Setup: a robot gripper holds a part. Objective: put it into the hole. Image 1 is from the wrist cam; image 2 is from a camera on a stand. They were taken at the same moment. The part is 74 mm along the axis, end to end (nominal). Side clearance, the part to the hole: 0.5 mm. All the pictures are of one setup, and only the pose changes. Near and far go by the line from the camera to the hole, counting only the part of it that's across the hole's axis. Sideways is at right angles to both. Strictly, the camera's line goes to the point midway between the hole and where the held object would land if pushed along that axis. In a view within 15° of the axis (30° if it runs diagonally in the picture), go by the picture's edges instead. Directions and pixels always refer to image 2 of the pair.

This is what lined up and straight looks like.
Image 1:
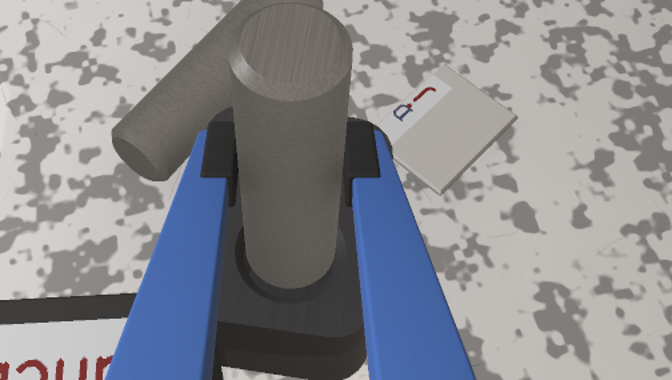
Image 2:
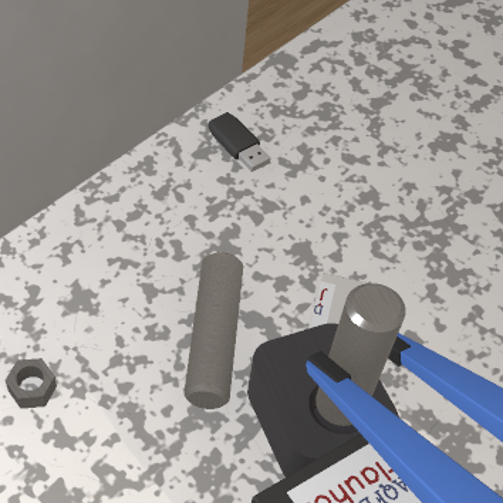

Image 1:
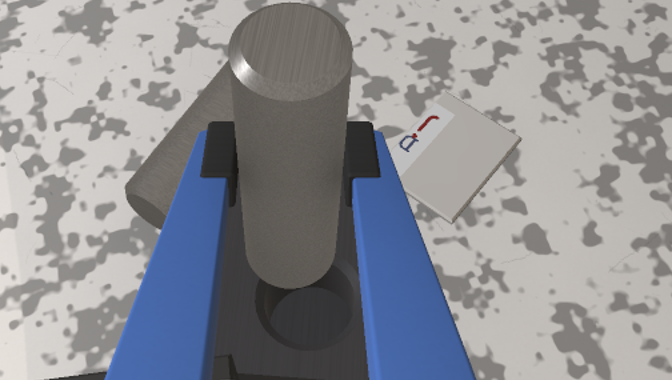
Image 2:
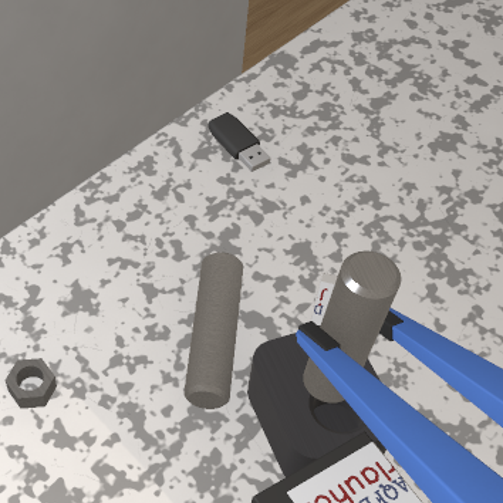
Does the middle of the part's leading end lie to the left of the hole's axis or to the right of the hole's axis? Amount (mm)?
Left, 7.4 mm
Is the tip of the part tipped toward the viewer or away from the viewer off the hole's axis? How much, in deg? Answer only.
Toward, 2°
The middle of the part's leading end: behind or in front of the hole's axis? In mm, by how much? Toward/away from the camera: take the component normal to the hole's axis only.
Behind, 1.8 mm
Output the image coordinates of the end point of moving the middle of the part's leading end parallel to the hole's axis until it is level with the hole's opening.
(323, 395)

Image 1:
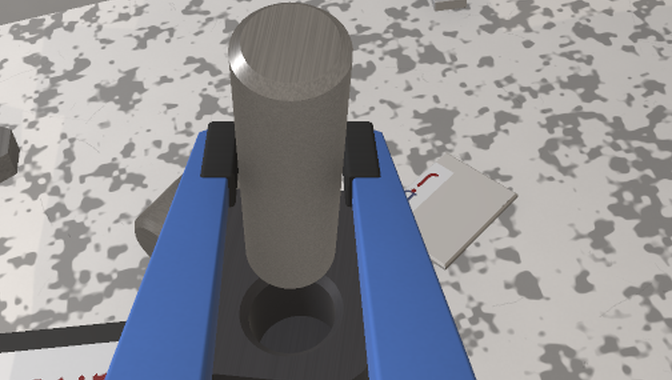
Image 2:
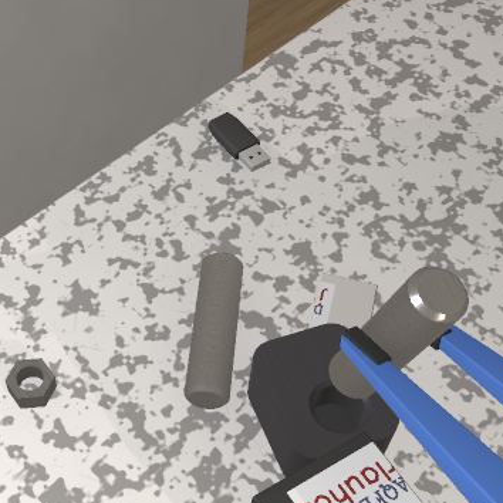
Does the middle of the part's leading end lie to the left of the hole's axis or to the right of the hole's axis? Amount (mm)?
Right, 0.4 mm
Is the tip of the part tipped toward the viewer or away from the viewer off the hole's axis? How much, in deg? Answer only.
Away, 3°
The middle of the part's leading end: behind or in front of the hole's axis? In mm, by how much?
Behind, 2.2 mm
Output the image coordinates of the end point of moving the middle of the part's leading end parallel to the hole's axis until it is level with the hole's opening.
(342, 401)

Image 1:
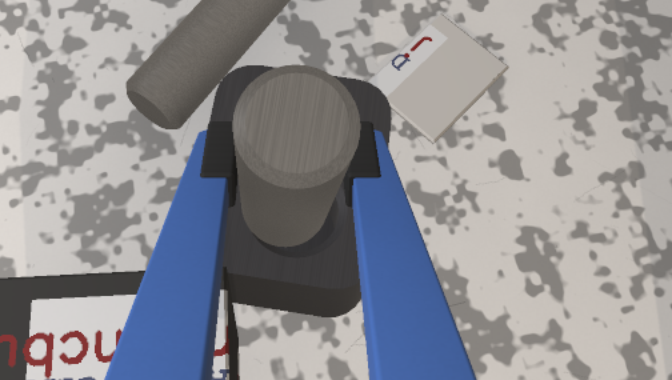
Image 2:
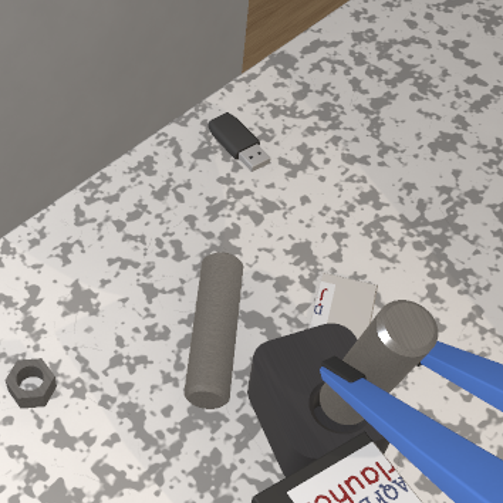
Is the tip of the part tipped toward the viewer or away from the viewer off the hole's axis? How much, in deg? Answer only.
Away, 5°
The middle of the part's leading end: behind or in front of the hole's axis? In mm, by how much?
In front, 4.4 mm
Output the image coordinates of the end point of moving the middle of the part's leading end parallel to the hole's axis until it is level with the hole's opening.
(338, 415)

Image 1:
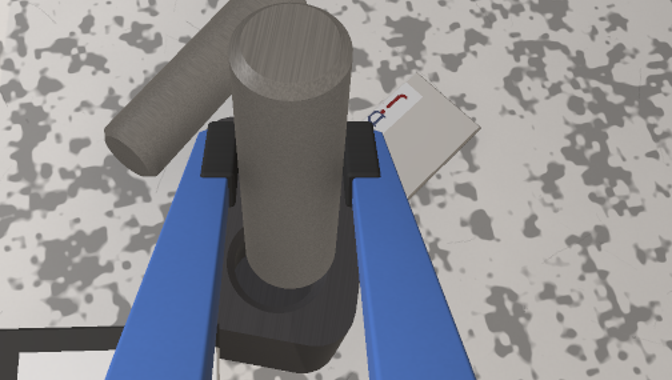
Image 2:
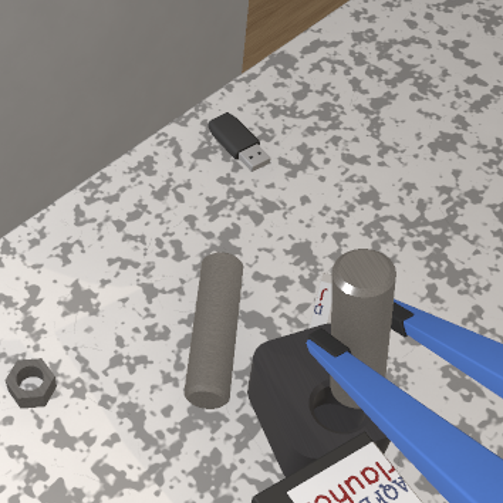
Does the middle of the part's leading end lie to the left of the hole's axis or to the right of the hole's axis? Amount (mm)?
Right, 3.7 mm
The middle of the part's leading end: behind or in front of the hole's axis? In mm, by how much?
In front, 1.5 mm
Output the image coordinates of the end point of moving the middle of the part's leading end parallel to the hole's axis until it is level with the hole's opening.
(347, 412)

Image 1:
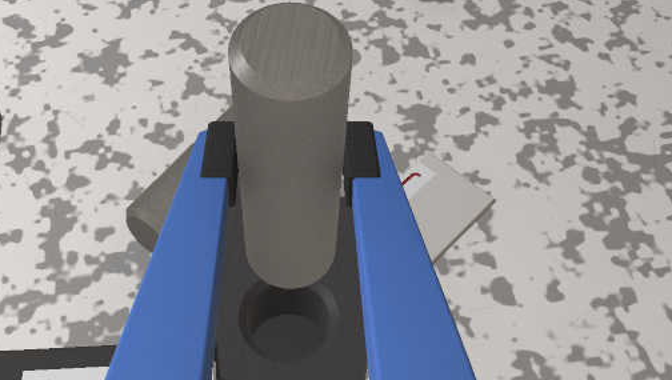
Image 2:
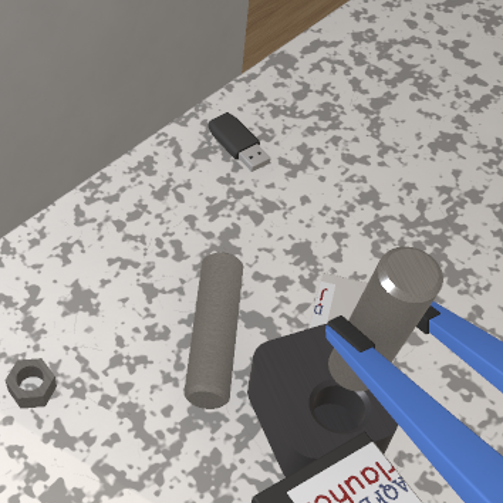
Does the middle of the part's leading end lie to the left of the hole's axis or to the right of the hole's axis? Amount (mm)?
Right, 0.2 mm
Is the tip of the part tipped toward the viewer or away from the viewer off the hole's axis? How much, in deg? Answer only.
Away, 4°
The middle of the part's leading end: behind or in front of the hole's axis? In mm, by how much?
Behind, 0.3 mm
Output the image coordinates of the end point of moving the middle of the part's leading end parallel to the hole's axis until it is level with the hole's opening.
(340, 405)
